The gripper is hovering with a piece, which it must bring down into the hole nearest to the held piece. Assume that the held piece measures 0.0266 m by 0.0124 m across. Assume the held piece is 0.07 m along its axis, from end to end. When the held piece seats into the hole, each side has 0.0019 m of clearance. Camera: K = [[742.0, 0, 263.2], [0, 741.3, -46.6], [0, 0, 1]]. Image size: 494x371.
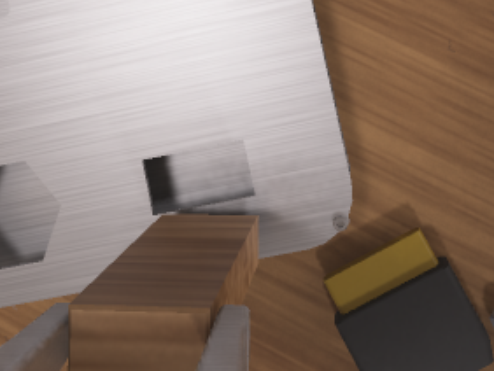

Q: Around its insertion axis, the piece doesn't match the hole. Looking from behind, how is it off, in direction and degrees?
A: Clockwise by 11°
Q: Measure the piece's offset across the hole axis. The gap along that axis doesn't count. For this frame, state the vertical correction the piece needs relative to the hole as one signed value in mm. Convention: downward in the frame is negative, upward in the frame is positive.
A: +14 mm
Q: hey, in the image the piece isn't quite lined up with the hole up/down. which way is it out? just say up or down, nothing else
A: down
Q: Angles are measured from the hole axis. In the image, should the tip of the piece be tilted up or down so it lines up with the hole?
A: up
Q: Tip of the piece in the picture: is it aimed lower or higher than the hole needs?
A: lower
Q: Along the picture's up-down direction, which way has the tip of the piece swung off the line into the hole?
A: Downward
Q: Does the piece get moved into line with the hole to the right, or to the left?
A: left
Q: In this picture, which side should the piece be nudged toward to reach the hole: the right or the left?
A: It should be nudged toward the left.
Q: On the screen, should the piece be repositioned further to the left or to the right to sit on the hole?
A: It should be repositioned further to the left.
